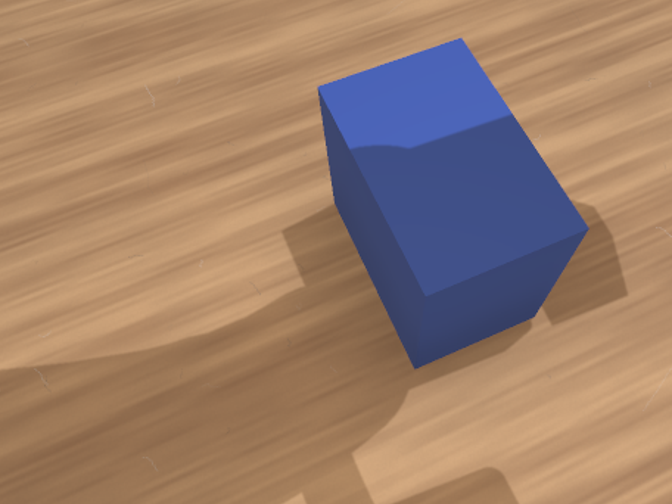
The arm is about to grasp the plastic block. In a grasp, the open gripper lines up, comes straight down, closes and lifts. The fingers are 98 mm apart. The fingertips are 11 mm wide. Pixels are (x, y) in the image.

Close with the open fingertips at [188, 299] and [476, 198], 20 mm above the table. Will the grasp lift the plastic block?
No
